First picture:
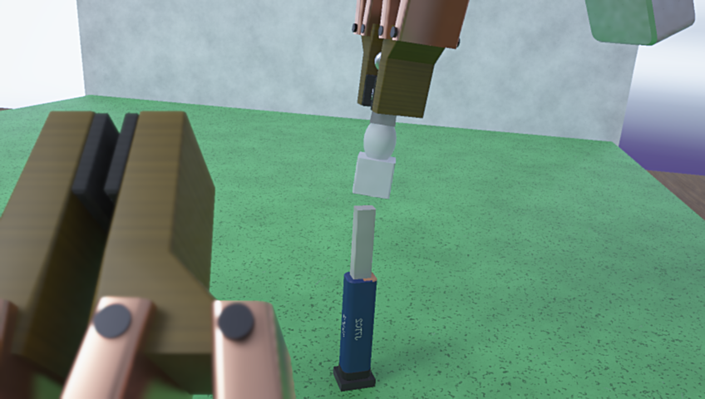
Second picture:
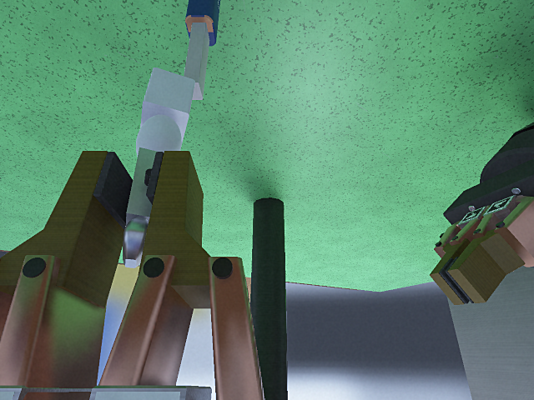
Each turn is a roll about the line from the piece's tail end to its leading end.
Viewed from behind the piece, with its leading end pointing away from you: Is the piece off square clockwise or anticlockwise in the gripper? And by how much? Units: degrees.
Clockwise, 22°
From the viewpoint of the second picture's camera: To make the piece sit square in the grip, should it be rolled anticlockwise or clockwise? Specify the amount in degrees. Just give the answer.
Anticlockwise, 22°
